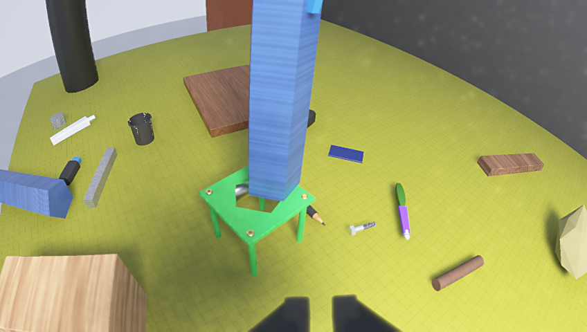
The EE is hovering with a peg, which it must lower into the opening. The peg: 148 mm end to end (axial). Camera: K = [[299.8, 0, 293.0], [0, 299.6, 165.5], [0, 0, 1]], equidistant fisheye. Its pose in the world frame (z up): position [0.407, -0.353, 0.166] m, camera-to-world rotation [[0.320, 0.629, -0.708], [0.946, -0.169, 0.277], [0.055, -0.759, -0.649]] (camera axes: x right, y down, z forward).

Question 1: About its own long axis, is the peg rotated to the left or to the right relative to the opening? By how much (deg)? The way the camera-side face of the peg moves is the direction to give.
0°

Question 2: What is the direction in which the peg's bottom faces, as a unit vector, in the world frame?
[0.06, -0.06, -1.00]

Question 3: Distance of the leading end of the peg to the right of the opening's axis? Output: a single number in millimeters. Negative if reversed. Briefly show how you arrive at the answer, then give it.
Bottom at (271, 183), opening at (259, 192)
Gap along the axis ≈ 1.8 mm
Pushed straight in, it lands at (271, 185)
Its miss has a component of 12.5 px to the right
Scale that way ≈ 1.41 px/mm
Offset = 12.5 / 1.41 = 8.9 mm
=> 8.9

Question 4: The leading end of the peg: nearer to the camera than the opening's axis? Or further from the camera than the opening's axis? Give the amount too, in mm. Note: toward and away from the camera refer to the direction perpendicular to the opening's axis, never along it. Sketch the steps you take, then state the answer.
Bottom at (271, 183), opening at (259, 192)
Gap along the axis ≈ 1.8 mm
Pushed straight in, it lands at (271, 185)
Its miss has a component of 7.3 px further from the camera
Scale that way ≈ 1.0 px/mm
Offset = 7.3 / 1.0 = 7.3 mm
=> 7.3 mm further

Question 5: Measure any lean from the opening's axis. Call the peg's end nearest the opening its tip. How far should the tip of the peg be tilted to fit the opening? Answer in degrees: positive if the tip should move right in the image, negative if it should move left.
+2°

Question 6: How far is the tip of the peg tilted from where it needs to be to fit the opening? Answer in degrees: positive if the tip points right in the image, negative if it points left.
-2°

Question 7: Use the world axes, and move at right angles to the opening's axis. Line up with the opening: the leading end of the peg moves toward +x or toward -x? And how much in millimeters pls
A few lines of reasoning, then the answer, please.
Move to the right ≈ -8.9 mm, along [0.25, 0.97, 0.00]
Move further from the camera ≈ -7.3 mm, along [-0.97, 0.25, 0.00]
x: -8.9 × 0.25 + -7.3 × -0.97 = 4.9 mm
=> 4.9 mm +x

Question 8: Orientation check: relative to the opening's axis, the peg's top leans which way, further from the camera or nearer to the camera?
Further

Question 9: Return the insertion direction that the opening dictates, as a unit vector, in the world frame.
[0.00, 0.00, -1.00]

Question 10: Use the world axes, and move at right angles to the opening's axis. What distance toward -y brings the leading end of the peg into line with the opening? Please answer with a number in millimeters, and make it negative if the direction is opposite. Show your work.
Move to the right ≈ -8.9 mm, along [0.25, 0.97, 0.00]
Move further from the camera ≈ -7.3 mm, along [-0.97, 0.25, 0.00]
y: -8.9 × 0.97 + -7.3 × 0.25 = -10.5 mm
=> 10.5
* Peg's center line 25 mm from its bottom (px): (273, 154)
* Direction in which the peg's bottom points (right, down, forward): [-0.09, 0.80, 0.59]
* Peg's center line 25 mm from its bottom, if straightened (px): (272, 155)
